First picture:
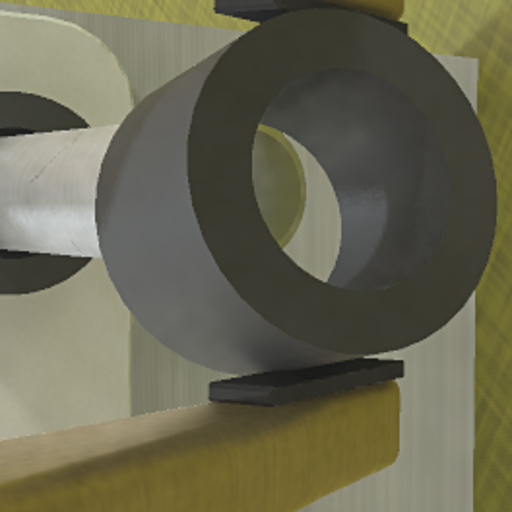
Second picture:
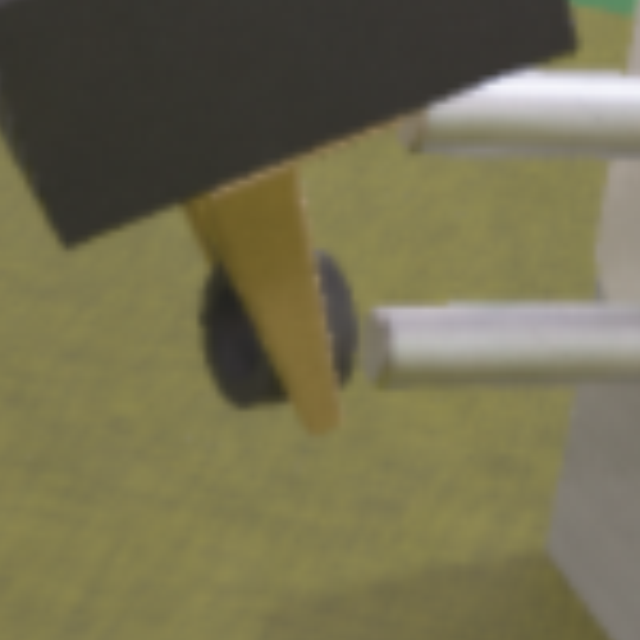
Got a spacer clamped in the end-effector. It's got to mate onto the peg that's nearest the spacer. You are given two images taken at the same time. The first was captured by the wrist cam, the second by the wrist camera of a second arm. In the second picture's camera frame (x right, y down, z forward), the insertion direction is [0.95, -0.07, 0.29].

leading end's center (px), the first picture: [252, 219]
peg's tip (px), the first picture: [243, 191]
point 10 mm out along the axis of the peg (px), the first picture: [312, 190]
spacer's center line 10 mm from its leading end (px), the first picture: [328, 189]
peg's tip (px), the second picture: [371, 347]
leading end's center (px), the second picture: [320, 323]
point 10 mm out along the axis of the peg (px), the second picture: [304, 349]
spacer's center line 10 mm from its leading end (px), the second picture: [257, 330]
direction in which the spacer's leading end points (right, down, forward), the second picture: [0.88, -0.18, 0.44]
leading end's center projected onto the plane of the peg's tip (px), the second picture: [370, 322]
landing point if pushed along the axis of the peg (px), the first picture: [203, 218]
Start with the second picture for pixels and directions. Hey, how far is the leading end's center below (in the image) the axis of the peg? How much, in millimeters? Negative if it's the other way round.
-4
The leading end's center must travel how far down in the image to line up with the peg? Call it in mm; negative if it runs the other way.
4
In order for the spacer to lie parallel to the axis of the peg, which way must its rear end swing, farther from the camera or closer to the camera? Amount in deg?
10° farther
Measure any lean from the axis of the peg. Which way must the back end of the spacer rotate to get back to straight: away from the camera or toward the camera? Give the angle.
Away from the camera, 10°
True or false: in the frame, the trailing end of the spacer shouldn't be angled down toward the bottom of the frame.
True
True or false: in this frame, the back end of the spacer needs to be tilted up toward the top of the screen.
True
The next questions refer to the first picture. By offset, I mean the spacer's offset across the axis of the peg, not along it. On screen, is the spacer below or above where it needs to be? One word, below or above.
below
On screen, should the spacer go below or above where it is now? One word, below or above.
above
